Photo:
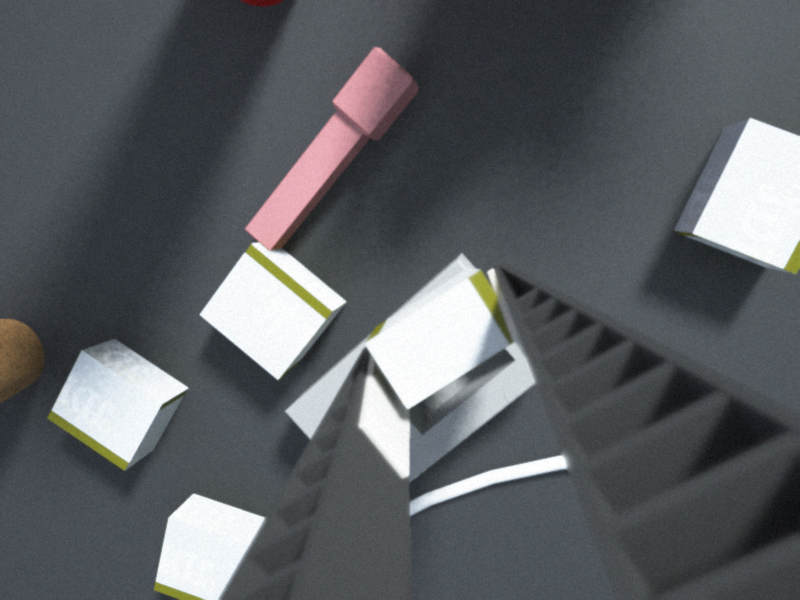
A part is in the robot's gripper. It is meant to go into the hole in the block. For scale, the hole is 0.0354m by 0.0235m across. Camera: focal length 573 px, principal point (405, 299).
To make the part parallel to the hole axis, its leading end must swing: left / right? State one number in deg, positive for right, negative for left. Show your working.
Leading end at (438, 323)
30 mm back along its center line: (443, 339)
If it were straight, that would be at (425, 353)
The difference has a component of 17.4 px right
At about 4.77 px/mm, that's 17.4 / 4.77 = 3.6 mm
Its back end leans asin(3.6 / 30) = 7° that way, so its leading end points left
Final answer: 7
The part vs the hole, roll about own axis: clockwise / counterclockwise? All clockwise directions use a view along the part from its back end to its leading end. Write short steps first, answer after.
Across its leading end, its midline runs from (393, 352) to (484, 294)
Matched to the hole, that would run from (398, 359) to (479, 287)
So it's rolled about 9° clockwise
Final answer: Clockwise
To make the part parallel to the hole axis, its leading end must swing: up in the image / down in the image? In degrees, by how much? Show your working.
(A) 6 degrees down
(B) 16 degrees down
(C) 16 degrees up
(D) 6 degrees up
Leading end at (438, 323)
30 mm back along its center line: (443, 339)
If it were straight, that would be at (425, 353)
The difference has a component of 14.0 px up in the image
At about 4.66 px/mm, that's 14.0 / 4.66 = 3.0 mm
Its back end leans asin(3.0 / 30) = 6° that way, so its leading end points down in the image
Final answer: D
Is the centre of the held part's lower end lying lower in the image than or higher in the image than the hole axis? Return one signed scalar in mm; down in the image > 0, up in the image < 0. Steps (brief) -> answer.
Leading end at (438, 323), hole at (440, 368)
Gap along the axis ≈ 12.1 mm
Pushed straight in, it lands at (442, 315)
Its miss has a component of 53.0 px up in the image
Scale that way ≈ 3.44 px/mm
Offset = 53.0 / 3.44 = 15.4 mm
Final answer: -15.4
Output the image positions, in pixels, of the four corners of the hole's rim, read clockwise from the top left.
(368, 375), (460, 297), (515, 360), (422, 435)
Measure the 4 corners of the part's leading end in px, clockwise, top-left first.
(376, 326), (467, 268), (501, 321), (410, 378)
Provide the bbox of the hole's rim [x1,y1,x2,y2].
[368, 297, 515, 435]
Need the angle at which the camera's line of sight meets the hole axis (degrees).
17
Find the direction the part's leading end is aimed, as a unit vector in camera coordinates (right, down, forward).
[0.03, -0.06, 1.00]
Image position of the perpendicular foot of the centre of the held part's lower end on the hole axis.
(436, 380)
